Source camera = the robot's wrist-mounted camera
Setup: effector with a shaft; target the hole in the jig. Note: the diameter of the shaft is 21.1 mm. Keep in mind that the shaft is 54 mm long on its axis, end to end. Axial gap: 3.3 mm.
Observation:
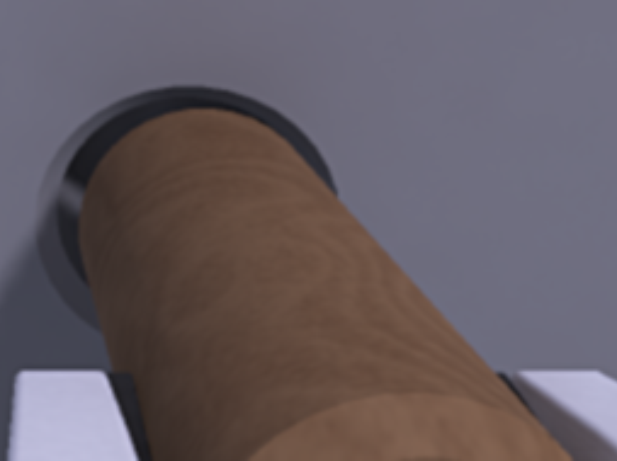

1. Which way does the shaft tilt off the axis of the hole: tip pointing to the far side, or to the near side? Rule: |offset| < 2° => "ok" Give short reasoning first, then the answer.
Tip at (196, 220)
30 mm back along its center line: (286, 386)
If it were straight, that would be at (249, 458)
The difference has a component of 60.6 px to the near side
At about 13.33 px/mm, that's 60.6 / 13.33 = 4.5 mm
Its back end leans asin(4.5 / 30) = 9° that way, so its tip points to the far side
Final answer: far side

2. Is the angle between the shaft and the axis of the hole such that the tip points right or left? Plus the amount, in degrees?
6° left

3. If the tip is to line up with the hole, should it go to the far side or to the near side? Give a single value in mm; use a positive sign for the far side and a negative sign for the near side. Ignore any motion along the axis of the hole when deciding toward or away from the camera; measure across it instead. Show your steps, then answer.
Tip at (196, 220), hole at (186, 225)
Gap along the axis ≈ 3.3 mm
Pushed straight in, it lands at (192, 201)
Its miss has a component of 22.4 px to the near side
Scale that way ≈ 9.98 px/mm
Offset = 22.4 / 9.98 = 2.2 mm
Final answer: 2.2
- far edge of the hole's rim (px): (209, 336)
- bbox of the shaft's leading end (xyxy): [99, 125, 293, 314]
